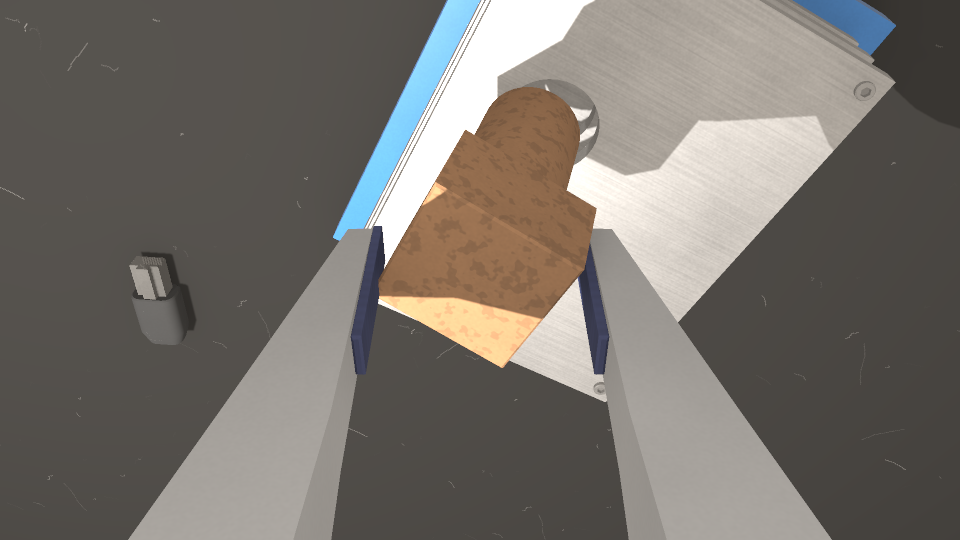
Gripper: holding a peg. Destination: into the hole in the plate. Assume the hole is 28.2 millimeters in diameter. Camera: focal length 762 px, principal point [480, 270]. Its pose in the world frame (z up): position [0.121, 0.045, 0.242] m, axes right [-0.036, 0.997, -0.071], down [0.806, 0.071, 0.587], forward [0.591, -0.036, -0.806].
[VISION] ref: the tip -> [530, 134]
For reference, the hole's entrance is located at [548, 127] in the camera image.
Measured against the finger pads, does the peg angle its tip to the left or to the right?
Right

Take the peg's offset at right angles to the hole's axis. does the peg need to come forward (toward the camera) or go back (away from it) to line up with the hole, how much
back, 2.2 mm

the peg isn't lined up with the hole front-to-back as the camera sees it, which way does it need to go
back, away from the camera

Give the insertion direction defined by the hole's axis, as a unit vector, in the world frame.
[0.00, 0.00, -1.00]

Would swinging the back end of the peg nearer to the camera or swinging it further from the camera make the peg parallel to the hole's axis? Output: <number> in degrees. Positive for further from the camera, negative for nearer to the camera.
0

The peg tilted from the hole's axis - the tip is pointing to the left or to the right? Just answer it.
Right

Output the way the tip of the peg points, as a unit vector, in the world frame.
[0.00, 0.16, -0.99]

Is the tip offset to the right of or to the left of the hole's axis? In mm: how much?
Left, 4.9 mm

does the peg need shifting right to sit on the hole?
yes

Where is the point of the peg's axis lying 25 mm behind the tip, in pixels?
[513, 178]

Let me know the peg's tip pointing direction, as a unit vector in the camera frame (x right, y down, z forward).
[0.22, -0.57, 0.79]

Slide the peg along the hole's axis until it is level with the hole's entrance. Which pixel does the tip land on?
[531, 119]
